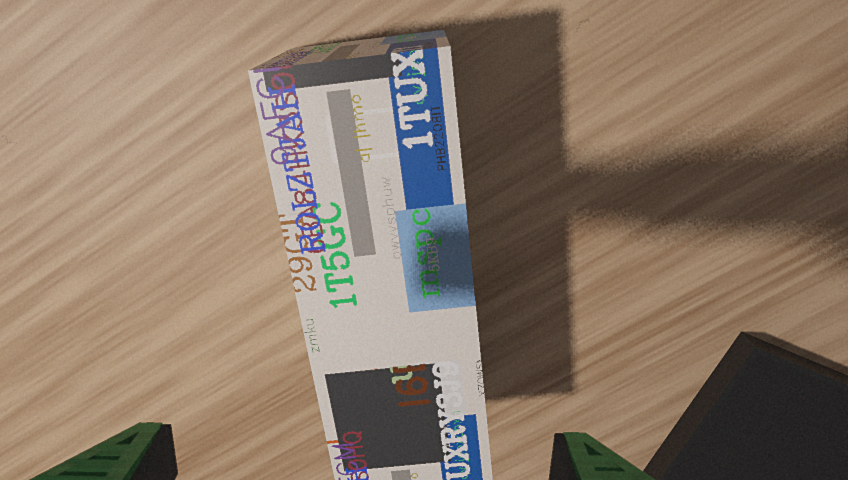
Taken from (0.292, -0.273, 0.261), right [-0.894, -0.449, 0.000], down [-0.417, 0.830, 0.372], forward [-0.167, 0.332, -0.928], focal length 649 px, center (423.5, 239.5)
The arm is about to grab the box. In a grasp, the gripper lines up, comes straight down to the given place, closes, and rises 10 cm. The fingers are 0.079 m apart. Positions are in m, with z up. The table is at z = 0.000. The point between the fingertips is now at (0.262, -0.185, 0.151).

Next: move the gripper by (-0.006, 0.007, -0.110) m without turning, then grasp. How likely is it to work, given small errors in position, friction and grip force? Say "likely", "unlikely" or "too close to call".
likely

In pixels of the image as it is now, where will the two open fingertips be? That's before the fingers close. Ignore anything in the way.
(290, 270) and (502, 275)

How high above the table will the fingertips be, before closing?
0.042 m

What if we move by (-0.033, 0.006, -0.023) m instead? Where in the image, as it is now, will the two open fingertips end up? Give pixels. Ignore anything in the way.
(324, 451) and (633, 458)

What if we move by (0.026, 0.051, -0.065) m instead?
(119, 398) and (364, 404)

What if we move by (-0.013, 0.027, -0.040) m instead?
(240, 439) and (517, 445)

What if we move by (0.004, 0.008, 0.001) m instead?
(144, 469) and (516, 477)

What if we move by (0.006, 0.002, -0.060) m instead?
(227, 309) and (494, 315)

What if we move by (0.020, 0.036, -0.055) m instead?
(138, 389) and (400, 395)
